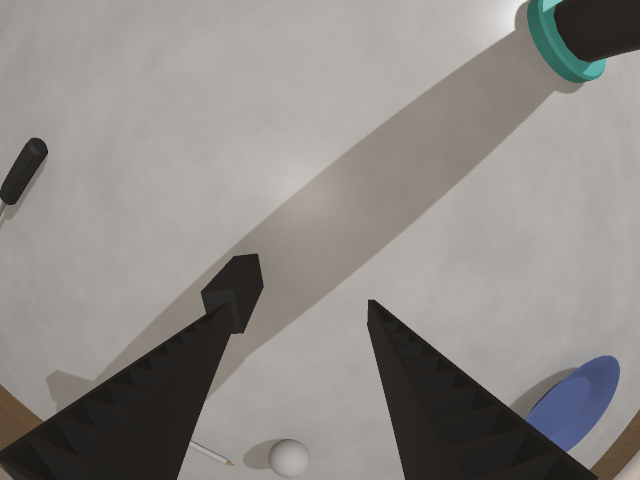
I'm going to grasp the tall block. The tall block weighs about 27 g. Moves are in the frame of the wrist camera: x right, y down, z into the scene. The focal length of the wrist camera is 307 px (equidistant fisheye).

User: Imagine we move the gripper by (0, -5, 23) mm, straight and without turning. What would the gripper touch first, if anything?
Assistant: The tall block

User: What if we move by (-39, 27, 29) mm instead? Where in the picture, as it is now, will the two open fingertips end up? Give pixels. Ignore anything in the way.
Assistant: (188, 342) and (292, 345)

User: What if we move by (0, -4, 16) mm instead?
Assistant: (239, 299) and (362, 297)

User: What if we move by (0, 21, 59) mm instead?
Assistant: (257, 324) and (353, 323)

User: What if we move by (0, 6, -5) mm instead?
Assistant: (229, 328) and (369, 327)

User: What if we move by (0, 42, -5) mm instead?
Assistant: (234, 395) and (366, 395)

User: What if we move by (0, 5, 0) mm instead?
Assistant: (232, 324) and (367, 322)

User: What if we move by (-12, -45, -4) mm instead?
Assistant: (203, 221) and (342, 217)

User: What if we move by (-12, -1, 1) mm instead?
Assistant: (209, 310) and (342, 310)
